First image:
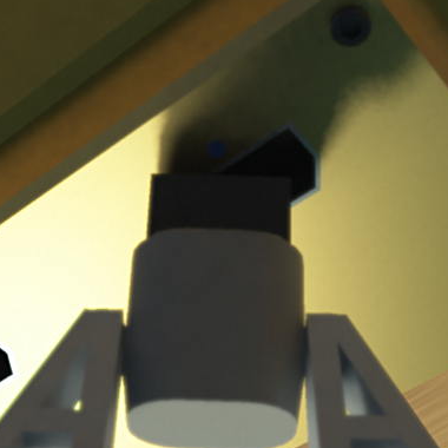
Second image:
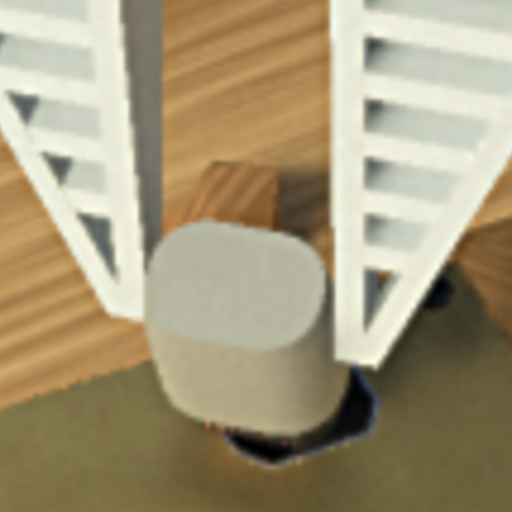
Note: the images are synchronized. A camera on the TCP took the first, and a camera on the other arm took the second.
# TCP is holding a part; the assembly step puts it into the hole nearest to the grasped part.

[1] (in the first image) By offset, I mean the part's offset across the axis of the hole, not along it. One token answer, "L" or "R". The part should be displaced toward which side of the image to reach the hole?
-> R
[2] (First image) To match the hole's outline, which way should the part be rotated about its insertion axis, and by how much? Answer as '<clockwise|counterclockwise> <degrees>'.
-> counterclockwise 40
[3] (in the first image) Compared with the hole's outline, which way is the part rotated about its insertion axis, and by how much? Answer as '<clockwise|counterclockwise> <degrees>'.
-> clockwise 40
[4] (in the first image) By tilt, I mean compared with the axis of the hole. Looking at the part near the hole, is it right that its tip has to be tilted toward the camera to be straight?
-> No
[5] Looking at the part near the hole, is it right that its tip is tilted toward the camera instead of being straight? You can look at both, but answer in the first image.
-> Yes
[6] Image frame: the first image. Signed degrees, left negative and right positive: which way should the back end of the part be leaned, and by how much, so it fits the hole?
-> +2°
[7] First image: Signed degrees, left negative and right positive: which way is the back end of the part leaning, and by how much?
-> -2°
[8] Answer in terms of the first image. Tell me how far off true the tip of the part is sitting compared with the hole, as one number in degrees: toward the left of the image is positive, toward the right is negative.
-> -2°
